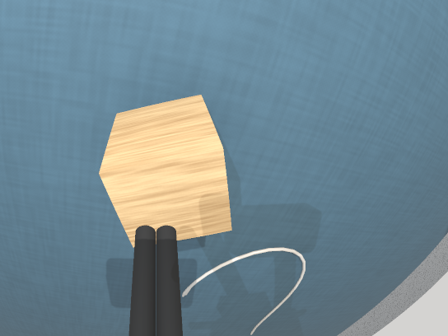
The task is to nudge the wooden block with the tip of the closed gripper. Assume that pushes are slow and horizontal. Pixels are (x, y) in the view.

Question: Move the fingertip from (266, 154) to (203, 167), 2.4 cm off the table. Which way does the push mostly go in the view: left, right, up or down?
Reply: left

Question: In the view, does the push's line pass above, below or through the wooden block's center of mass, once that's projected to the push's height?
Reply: Below it

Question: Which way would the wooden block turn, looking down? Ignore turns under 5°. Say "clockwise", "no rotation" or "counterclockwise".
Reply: clockwise
